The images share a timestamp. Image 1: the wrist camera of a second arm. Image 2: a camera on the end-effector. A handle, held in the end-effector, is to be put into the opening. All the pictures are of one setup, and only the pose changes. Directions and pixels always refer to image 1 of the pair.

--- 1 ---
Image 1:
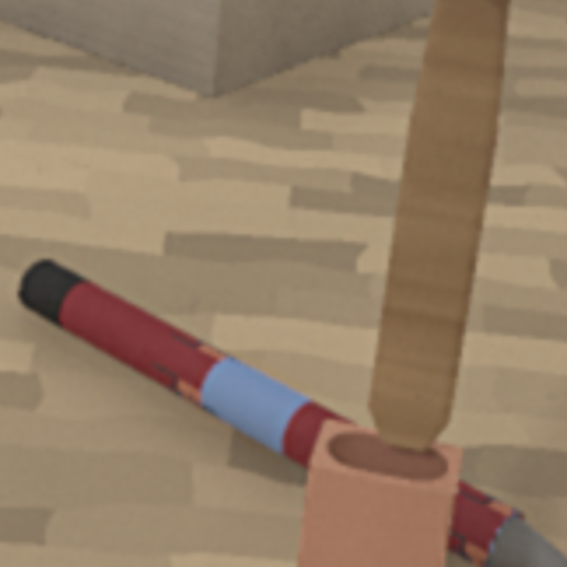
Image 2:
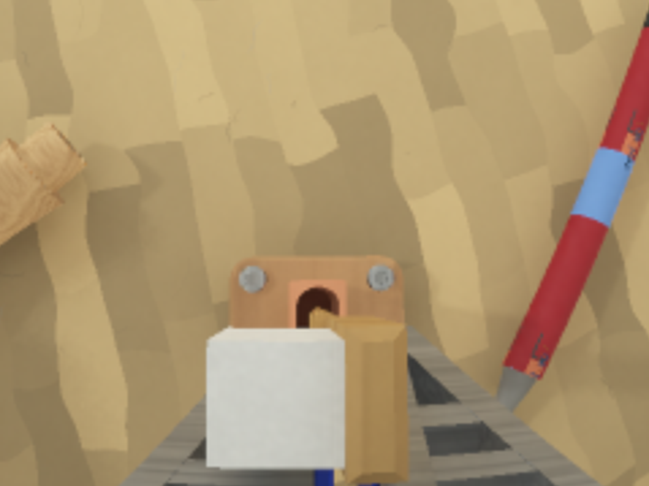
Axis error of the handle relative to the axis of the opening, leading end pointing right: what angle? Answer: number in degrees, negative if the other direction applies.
0
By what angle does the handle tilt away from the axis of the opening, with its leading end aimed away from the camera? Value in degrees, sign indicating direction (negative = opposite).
0
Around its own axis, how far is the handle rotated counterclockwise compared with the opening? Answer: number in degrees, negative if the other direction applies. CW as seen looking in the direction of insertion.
0
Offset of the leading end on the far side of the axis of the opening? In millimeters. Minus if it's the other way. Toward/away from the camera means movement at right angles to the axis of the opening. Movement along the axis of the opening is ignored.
-0.3
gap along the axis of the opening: 2.4 mm

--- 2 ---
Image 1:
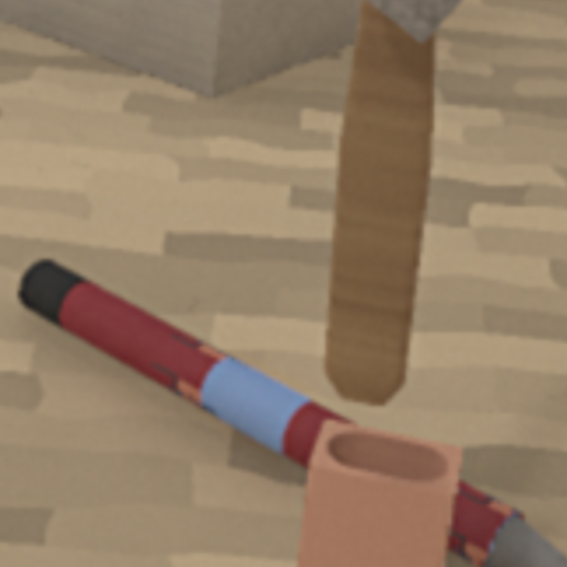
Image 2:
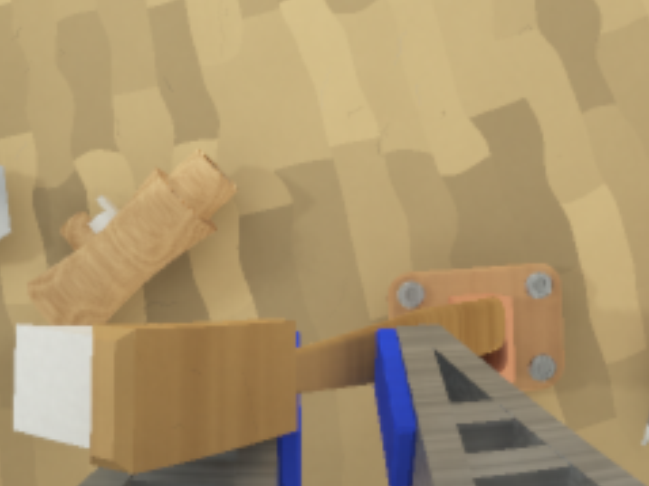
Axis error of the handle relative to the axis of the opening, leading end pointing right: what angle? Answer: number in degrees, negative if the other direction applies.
1
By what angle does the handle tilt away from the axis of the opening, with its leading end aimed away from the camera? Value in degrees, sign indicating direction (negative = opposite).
20
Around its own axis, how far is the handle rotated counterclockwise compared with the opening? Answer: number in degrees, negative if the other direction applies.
0
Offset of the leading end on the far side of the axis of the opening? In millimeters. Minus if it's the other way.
2.7
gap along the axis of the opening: 5.8 mm
